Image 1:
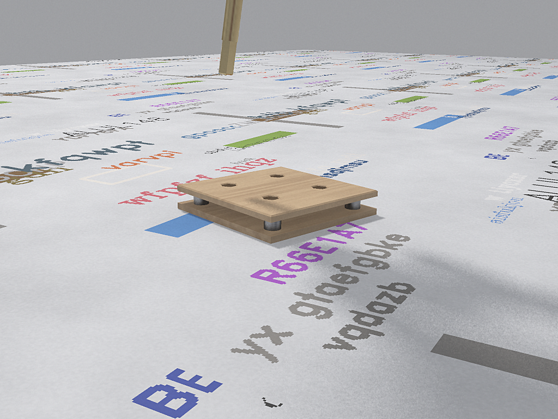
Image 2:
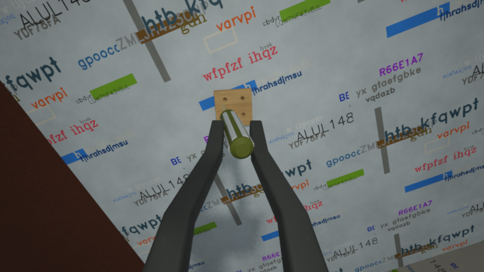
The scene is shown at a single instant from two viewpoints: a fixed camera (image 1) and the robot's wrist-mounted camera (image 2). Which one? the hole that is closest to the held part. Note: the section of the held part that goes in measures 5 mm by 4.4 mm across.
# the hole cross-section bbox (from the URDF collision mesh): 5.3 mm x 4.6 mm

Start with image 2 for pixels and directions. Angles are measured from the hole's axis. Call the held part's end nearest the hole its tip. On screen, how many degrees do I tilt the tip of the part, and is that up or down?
3°, down

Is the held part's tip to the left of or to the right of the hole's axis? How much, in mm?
left, 1.2 mm

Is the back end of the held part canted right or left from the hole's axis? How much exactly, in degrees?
right, 7°

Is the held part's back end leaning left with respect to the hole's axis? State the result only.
no
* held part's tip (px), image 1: [225, 74]
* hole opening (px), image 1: [229, 184]
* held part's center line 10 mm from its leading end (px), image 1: [229, 41]
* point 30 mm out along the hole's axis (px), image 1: [228, 90]
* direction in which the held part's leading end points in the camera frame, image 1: [-0.14, 0.96, 0.23]
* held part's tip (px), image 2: [223, 106]
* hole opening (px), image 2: [225, 99]
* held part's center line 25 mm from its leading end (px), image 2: [226, 112]
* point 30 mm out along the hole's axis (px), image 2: [224, 104]
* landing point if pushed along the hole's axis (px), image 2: [224, 99]
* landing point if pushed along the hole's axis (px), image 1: [226, 185]

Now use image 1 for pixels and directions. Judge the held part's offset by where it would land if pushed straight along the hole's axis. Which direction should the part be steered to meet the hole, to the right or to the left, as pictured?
It should be steered to the right.

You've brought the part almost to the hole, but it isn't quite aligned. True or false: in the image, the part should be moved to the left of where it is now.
False
